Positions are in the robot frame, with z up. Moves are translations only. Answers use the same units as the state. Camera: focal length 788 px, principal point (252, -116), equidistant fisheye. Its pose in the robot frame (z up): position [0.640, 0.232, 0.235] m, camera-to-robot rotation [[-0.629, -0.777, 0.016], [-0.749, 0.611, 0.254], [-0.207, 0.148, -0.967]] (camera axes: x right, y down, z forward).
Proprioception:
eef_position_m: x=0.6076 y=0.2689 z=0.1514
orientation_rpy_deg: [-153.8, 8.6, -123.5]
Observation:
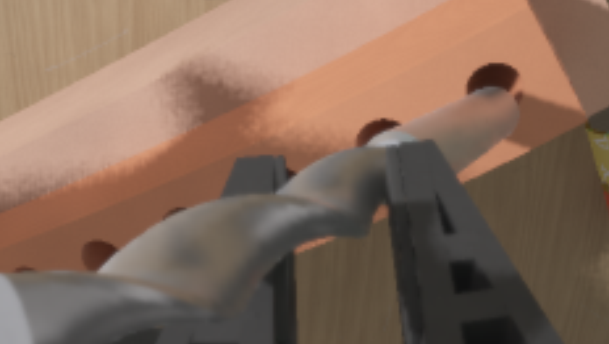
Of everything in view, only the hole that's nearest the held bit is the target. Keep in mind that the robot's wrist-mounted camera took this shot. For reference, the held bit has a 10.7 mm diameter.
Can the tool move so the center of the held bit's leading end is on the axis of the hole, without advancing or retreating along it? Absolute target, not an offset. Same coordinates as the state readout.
x=0.6107 y=0.2663 z=0.1514
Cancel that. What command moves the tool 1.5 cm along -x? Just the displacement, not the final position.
x=-0.0150 y=0.0000 z=0.0000
